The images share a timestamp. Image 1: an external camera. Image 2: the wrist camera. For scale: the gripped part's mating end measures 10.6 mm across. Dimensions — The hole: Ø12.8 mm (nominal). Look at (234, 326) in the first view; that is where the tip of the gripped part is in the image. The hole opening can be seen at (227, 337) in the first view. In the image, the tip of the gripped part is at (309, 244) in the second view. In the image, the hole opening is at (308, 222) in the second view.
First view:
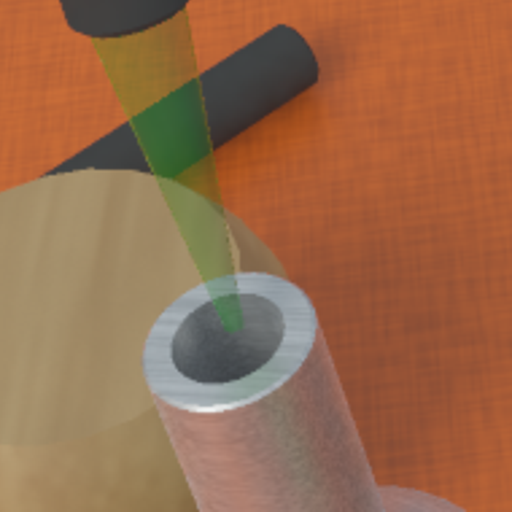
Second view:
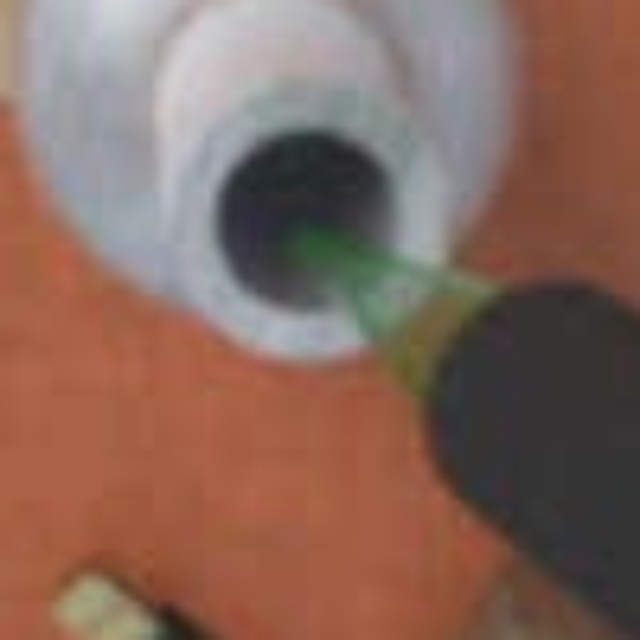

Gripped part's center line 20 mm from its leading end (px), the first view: (184, 166)
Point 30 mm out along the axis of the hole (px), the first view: (151, 136)
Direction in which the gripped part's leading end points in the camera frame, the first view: [0.24, 0.92, 0.30]
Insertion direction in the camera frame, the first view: [0.21, 0.82, 0.54]
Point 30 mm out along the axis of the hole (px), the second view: (342, 344)
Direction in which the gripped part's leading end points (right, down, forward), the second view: [-0.39, -0.38, 0.84]
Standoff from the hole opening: 1.4 mm
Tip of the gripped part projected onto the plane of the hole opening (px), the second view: (308, 239)
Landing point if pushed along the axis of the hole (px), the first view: (238, 335)

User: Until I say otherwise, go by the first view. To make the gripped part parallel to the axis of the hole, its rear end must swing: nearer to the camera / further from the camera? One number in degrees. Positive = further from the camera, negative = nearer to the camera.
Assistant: -15

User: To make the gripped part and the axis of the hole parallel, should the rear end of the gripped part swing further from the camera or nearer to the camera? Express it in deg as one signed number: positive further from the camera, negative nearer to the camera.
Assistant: -15

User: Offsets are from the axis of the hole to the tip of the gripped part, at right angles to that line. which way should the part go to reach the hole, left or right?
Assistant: left

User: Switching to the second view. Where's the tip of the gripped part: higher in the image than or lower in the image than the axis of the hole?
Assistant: Lower

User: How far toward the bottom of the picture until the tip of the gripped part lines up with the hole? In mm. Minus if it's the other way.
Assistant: -1.2

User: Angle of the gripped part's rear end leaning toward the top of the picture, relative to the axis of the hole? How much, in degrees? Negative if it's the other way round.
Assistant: 0
